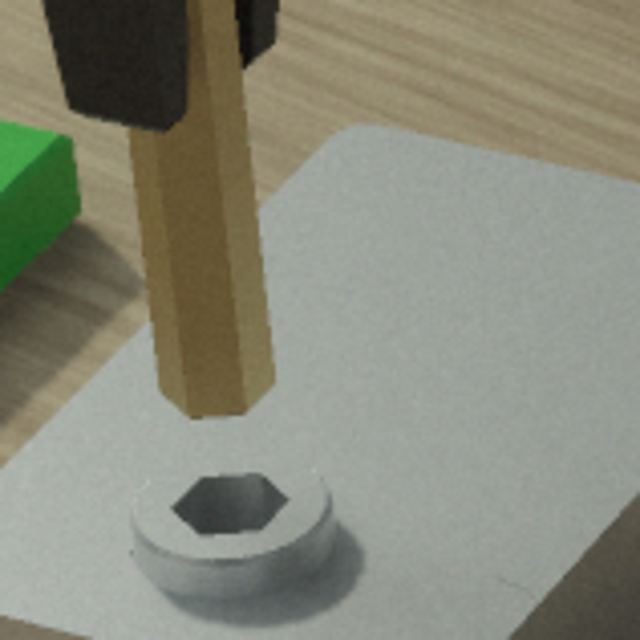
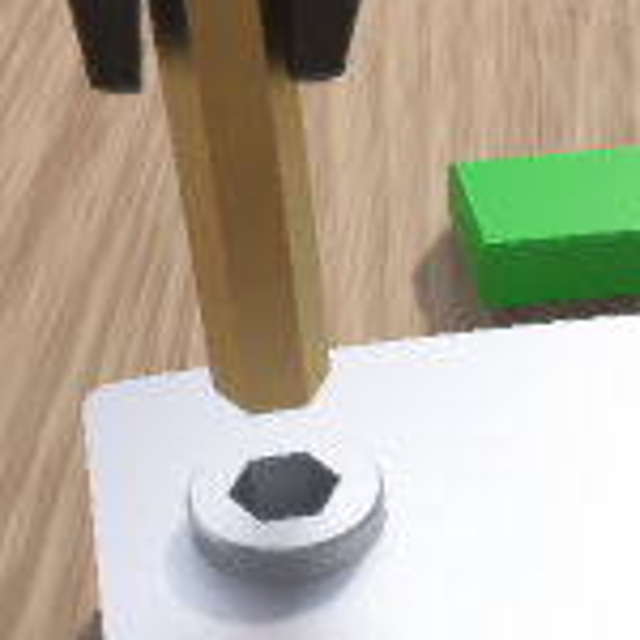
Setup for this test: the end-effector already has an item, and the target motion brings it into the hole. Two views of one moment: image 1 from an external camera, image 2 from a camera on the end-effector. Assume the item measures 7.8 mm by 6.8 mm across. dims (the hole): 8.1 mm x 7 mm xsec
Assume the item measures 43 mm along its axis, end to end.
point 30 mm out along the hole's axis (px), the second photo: (236, 107)
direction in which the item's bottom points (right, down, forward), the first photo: [0.09, 0.80, 0.59]
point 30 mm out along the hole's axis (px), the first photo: (187, 118)
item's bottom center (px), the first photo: (218, 393)
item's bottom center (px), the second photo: (272, 385)
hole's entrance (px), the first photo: (230, 504)
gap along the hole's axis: 9 mm
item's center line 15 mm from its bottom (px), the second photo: (246, 194)
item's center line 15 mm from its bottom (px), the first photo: (196, 200)
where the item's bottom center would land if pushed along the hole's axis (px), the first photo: (230, 504)
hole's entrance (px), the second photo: (284, 486)
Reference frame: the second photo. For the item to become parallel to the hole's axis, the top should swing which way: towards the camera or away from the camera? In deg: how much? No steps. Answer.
0°
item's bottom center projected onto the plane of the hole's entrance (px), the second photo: (284, 486)
